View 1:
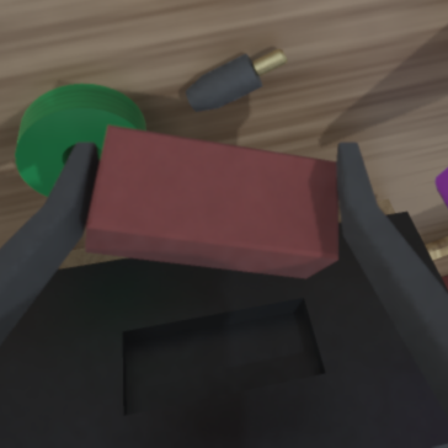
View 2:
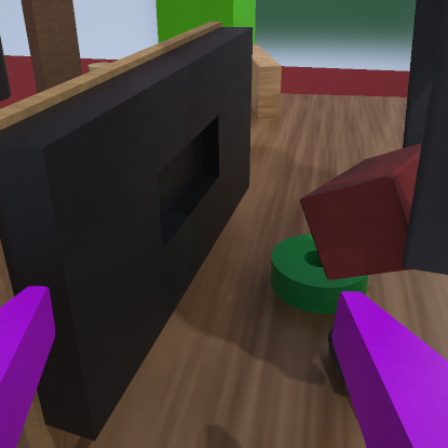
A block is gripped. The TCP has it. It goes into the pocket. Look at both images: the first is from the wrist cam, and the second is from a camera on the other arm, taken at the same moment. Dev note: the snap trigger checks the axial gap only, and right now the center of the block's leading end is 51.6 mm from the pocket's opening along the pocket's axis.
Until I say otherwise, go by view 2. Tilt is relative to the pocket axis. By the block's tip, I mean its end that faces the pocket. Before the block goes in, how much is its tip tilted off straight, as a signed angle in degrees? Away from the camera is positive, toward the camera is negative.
+22°
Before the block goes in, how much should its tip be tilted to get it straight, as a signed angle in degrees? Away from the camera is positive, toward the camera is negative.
-22°
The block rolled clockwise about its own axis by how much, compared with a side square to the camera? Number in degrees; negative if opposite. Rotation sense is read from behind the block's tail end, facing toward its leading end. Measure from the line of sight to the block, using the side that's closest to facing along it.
-11
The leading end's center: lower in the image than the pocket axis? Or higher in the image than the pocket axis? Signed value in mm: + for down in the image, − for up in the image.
5.8
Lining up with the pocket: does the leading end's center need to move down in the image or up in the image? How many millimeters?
5.8 mm up
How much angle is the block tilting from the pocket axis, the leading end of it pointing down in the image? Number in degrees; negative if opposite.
20
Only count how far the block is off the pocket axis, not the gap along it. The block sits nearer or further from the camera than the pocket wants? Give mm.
Further, 4.0 mm.
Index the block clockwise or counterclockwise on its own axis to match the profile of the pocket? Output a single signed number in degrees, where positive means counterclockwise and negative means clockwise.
12
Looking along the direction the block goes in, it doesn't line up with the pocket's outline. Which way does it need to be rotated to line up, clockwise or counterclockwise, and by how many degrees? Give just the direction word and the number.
counterclockwise 12
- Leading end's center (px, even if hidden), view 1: (204, 220)
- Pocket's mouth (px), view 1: (221, 351)
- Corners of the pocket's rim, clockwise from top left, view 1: (122, 331), (303, 297), (325, 373), (123, 415)
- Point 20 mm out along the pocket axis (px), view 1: (217, 313)
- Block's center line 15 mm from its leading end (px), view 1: (215, 204)
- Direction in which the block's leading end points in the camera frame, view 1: [-0.26, 0.47, 0.84]
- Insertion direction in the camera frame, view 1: [0.00, 0.82, 0.58]
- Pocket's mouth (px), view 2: (193, 175)
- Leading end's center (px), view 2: (346, 212)
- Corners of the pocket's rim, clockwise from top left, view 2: (157, 174), (218, 115), (219, 176), (162, 250)
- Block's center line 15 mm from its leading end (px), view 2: (393, 201)
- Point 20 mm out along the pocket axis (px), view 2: (249, 182)
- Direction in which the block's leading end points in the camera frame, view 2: [-0.73, 0.23, 0.64]
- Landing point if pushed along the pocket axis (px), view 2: (195, 192)
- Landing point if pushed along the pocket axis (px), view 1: (214, 331)
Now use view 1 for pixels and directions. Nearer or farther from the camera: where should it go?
nearer
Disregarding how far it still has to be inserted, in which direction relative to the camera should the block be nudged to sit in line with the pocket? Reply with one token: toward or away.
toward
